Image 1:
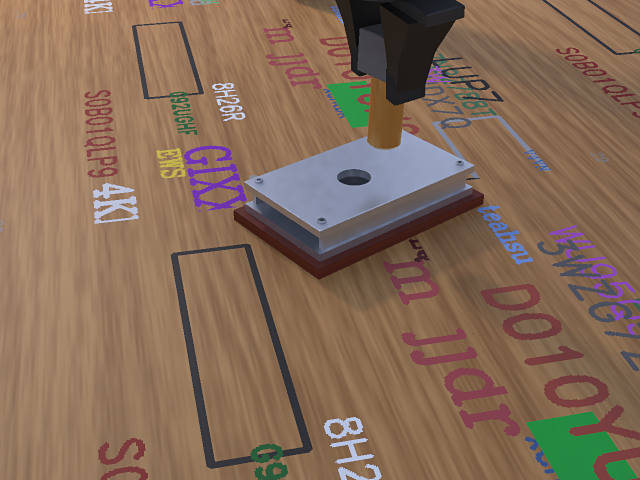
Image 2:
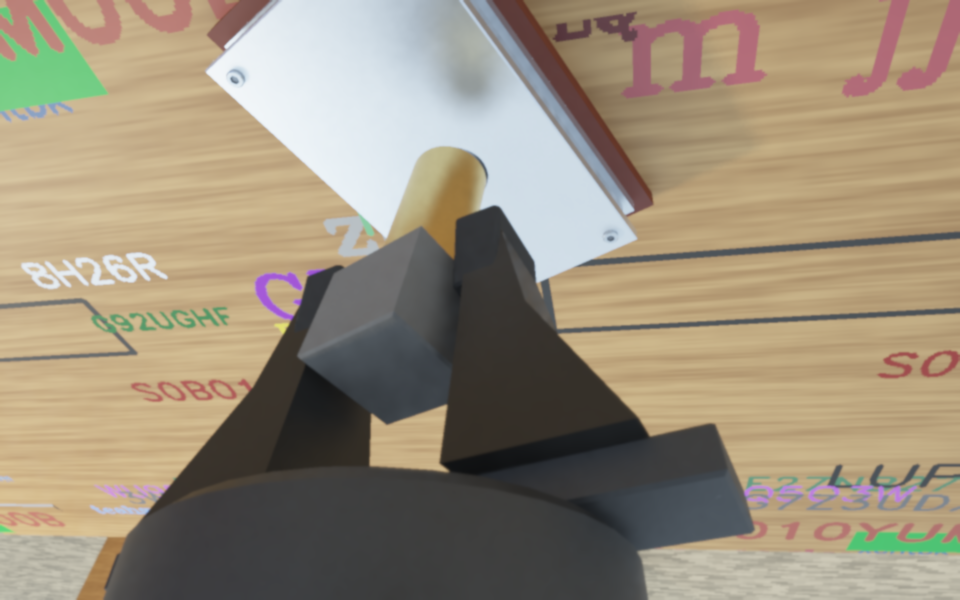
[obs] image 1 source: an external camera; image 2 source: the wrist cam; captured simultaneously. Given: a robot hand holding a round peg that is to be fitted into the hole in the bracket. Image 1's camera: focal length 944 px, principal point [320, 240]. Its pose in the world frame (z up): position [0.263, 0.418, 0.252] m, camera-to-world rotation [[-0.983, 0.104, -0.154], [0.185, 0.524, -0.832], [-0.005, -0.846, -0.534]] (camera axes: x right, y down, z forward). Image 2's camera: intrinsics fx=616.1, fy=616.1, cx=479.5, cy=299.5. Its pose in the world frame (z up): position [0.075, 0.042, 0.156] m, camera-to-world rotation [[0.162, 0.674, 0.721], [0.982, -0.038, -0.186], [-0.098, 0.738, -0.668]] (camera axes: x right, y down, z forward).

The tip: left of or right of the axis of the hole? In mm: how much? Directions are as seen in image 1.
14 mm right

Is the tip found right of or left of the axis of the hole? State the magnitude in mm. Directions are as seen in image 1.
14 mm right

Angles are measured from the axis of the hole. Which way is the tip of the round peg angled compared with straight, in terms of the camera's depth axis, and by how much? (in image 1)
Toward the camera, 2°

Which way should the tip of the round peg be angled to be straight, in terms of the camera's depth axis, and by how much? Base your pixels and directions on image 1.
Away from the camera, 2°

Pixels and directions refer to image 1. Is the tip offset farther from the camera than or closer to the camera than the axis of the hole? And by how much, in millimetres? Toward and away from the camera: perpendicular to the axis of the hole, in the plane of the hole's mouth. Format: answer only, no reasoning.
1 mm closer

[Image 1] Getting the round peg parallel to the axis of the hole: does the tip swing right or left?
right

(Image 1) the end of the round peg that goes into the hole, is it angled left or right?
left
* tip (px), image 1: [383, 144]
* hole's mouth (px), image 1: [354, 177]
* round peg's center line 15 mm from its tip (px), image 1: [385, 115]
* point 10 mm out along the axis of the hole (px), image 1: [354, 159]
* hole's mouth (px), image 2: [455, 175]
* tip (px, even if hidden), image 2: [450, 175]
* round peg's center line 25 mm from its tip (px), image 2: [428, 246]
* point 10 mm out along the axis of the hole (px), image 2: [450, 199]
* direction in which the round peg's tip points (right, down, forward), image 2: [0.14, -0.70, 0.70]
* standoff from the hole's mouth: 19 mm
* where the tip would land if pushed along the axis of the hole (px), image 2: [460, 128]
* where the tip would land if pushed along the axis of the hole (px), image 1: [382, 178]

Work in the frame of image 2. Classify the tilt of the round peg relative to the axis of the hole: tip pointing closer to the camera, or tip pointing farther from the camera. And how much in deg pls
2° farther

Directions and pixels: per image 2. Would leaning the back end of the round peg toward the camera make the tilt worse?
Yes
